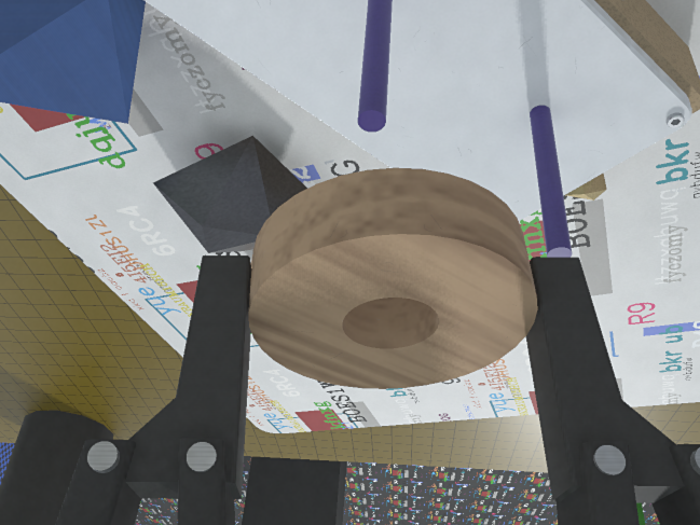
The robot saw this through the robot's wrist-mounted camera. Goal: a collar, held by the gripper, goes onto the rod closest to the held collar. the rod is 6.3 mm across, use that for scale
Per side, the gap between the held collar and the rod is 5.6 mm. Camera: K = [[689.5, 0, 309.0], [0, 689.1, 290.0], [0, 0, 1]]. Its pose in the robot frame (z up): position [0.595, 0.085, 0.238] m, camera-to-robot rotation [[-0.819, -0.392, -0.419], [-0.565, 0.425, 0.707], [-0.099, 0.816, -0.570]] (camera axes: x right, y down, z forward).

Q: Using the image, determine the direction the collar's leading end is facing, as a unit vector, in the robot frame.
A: [0.07, 0.05, -1.00]

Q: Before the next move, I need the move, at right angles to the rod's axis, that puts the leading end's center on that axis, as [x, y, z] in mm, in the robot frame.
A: [5.8, 0.0, 0.0]

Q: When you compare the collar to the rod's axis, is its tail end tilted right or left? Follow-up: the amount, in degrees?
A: Right, 5°

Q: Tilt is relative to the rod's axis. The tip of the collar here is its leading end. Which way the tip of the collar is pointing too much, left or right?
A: It points too much to the left.

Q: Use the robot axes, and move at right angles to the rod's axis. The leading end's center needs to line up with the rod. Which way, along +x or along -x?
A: +x

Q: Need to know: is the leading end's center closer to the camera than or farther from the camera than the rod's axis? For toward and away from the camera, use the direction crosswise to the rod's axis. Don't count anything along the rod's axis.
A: Farther

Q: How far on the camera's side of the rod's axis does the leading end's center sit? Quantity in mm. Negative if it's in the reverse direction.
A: -3.5
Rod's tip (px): (371, 121)
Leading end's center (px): (386, 262)
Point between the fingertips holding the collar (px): (387, 271)
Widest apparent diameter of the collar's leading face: 271 px
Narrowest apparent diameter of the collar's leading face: 163 px
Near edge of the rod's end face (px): (372, 110)
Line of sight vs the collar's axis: 53°
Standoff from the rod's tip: 36.1 mm
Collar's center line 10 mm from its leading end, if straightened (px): (384, 304)
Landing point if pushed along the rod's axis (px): (391, 134)
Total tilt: 5°
